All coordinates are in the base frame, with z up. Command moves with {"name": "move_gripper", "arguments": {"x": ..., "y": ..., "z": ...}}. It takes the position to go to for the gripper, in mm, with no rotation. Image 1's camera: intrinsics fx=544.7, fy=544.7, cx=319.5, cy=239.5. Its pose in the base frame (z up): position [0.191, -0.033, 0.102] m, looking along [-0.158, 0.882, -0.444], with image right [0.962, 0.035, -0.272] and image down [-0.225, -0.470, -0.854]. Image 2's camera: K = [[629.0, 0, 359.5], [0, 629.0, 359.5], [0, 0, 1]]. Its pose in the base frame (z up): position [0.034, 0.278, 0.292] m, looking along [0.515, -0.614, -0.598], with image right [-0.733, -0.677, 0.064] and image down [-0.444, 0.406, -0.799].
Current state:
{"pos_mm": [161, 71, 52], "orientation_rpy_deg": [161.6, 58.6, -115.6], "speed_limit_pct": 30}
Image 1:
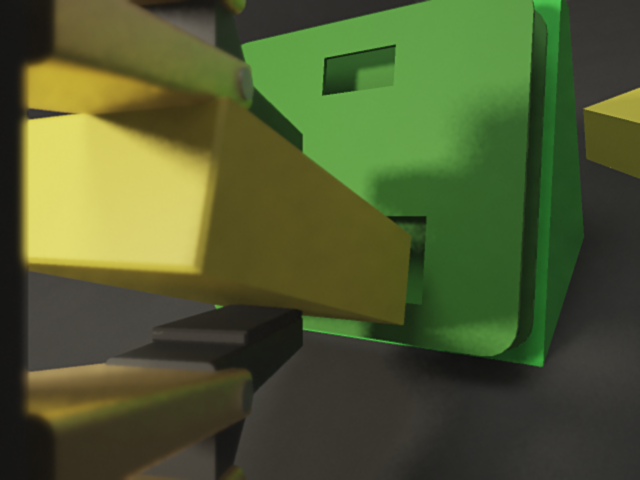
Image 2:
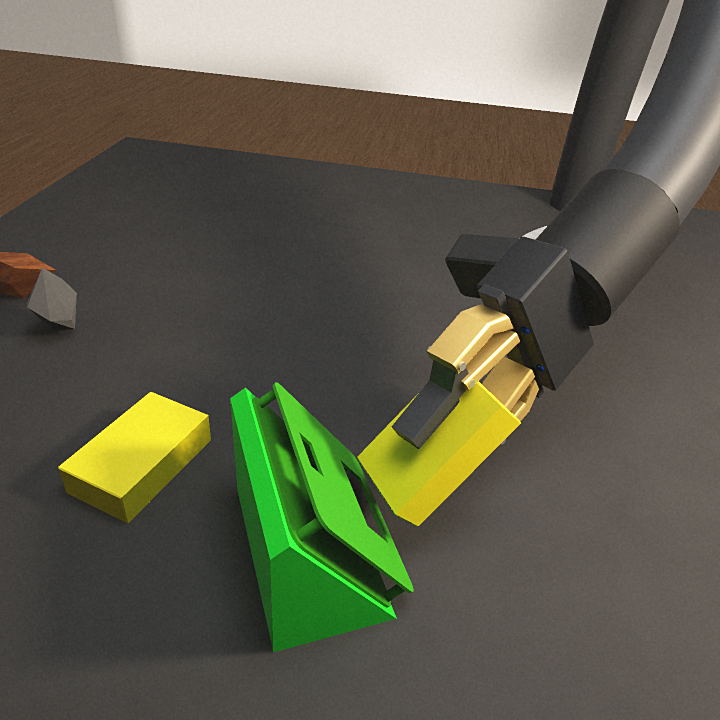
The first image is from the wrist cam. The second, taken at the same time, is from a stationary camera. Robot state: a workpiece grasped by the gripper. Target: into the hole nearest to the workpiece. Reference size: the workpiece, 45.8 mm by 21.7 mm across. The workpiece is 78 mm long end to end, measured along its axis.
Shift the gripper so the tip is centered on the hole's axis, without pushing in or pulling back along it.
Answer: {"name": "move_gripper", "arguments": {"x": 162, "y": 74, "z": 56}}
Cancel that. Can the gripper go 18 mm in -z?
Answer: {"name": "move_gripper", "arguments": {"x": 161, "y": 71, "z": 34}}
